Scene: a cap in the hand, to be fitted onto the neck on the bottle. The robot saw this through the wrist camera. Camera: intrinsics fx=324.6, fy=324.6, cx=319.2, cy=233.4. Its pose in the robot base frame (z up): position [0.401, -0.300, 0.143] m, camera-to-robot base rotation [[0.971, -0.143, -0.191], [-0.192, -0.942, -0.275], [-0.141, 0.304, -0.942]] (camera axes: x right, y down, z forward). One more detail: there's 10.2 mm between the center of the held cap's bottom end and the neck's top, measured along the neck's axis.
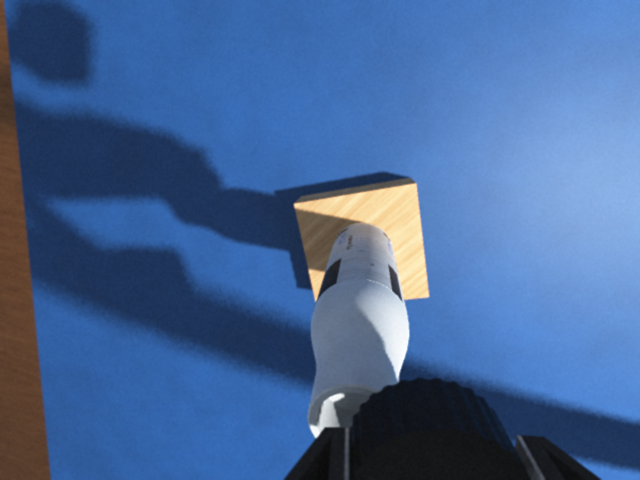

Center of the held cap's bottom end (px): (423, 439)
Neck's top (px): (354, 424)
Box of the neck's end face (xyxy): [309, 386, 401, 458]
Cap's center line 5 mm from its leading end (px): (428, 459)
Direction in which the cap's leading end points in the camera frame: [0.08, -0.29, 0.95]
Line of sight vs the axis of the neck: 48.0°
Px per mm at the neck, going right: 3.6
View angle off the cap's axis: 49.5°
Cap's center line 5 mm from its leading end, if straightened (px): (427, 459)
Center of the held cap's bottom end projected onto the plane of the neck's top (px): (417, 403)
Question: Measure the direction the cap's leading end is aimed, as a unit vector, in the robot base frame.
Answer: [-0.07, 0.00, -1.00]
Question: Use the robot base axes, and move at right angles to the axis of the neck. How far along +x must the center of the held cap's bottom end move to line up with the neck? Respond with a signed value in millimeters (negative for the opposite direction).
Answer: -17.4
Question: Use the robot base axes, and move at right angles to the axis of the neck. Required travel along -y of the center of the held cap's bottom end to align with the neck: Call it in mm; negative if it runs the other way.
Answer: 6.2
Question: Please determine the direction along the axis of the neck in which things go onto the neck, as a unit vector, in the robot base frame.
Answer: [0.00, 0.00, -1.00]
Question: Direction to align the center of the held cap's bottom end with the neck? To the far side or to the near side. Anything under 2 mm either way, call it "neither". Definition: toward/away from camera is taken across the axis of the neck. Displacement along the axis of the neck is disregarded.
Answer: Far side
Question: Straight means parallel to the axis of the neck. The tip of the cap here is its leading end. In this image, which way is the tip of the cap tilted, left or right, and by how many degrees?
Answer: Left, 3.9 degrees
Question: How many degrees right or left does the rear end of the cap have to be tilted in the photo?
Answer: 3.9° left.
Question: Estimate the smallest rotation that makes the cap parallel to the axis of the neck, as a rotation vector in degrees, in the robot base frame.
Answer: [0, -4, 0]
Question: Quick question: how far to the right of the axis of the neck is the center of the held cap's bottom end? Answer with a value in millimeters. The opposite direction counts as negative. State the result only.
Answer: 16.8
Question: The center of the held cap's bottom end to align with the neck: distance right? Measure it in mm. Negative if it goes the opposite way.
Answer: -16.8
